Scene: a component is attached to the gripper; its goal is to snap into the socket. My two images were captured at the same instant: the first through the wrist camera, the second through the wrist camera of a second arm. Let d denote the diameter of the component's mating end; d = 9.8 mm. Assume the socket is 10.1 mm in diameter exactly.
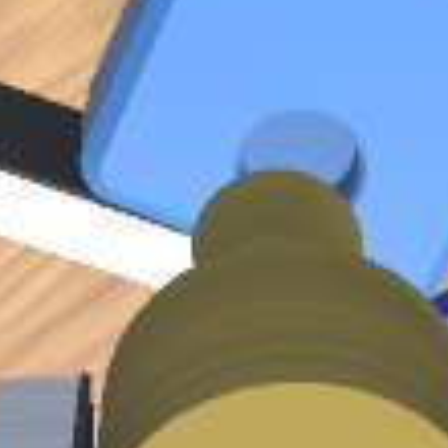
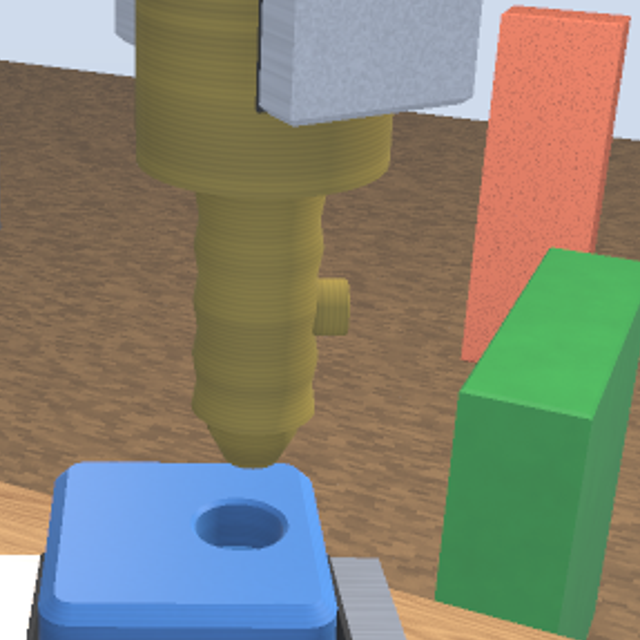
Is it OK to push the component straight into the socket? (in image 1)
No. Shift the component 2 mm to the right. Then guide it straight in.
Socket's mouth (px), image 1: (300, 170)
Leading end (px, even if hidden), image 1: (275, 217)
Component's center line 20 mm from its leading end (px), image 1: (282, 325)
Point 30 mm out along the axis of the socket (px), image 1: (318, 327)
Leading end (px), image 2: (251, 455)
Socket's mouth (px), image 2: (239, 523)
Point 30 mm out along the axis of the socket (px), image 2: (247, 278)
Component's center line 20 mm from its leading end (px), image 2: (256, 286)
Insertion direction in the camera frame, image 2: [0.01, 0.92, 0.40]
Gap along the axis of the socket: 10 mm
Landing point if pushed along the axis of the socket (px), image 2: (248, 534)
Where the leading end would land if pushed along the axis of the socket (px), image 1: (270, 169)
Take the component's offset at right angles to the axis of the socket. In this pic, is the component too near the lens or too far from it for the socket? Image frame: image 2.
Too near
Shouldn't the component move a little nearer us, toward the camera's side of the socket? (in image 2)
No
